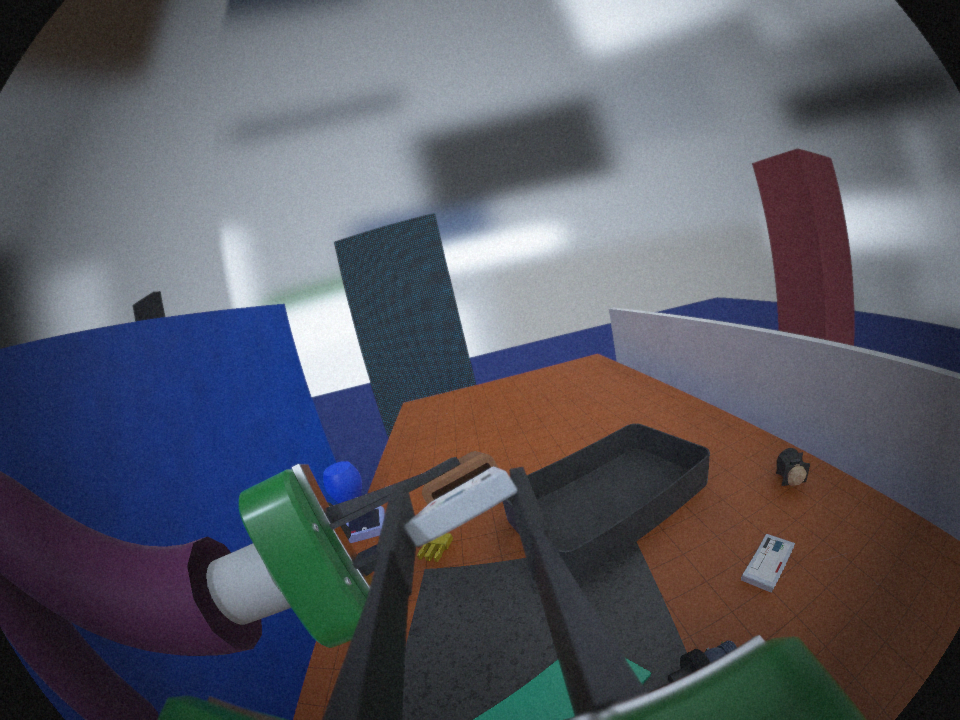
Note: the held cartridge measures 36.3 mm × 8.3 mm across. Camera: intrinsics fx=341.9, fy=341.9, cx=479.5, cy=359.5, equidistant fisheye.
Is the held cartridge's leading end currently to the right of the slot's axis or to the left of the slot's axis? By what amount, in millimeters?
0.3 mm left
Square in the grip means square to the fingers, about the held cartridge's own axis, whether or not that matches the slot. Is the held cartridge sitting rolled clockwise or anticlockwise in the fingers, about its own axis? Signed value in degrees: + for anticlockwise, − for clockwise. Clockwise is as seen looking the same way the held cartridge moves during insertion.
22.5
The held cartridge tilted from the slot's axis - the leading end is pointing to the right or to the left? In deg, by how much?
5.7° right
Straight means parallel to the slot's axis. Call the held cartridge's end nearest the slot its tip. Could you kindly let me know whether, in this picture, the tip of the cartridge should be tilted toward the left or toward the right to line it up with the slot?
The tip should be tilted toward the left.
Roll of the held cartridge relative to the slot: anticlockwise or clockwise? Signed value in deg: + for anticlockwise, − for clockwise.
1.3
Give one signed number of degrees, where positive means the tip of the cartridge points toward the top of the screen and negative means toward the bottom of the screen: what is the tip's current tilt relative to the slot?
-2.9
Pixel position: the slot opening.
(463, 485)
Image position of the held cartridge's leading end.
(466, 492)
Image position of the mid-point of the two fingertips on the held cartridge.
(461, 499)
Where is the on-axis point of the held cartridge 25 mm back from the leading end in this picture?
(464, 497)
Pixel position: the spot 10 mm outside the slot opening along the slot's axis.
(464, 487)
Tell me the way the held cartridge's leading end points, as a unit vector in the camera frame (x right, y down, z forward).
[-0.01, 0.29, 0.96]
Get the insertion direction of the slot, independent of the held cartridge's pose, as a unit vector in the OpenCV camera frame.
[-0.11, 0.24, 0.97]
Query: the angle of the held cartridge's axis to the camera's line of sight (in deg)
5.6
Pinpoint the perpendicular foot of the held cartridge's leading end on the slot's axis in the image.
(466, 491)
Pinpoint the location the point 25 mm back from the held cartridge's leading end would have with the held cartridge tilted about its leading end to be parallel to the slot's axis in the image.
(470, 500)
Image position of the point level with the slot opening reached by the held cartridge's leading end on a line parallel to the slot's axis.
(462, 485)
